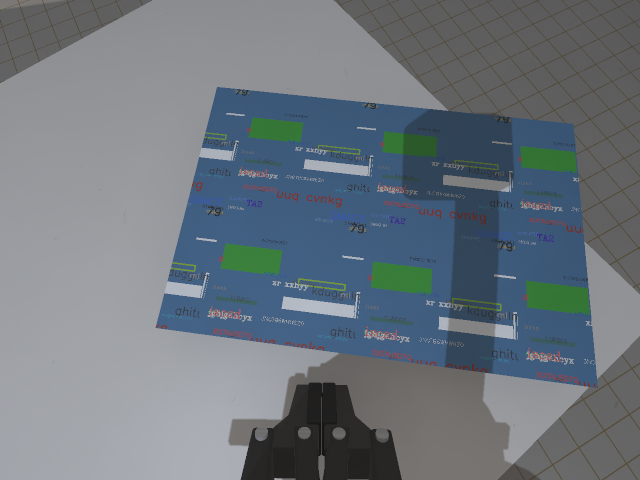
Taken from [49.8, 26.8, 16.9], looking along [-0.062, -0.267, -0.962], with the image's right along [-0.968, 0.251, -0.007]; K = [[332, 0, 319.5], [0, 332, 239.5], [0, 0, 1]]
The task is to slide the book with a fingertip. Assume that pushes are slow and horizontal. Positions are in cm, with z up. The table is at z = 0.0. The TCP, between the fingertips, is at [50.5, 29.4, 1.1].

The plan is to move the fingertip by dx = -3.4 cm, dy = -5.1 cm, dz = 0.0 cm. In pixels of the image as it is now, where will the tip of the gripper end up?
[364, 267]

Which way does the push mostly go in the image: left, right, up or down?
up

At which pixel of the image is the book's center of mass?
[378, 224]

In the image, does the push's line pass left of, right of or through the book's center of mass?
Through it

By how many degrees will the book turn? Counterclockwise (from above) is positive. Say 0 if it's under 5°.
0
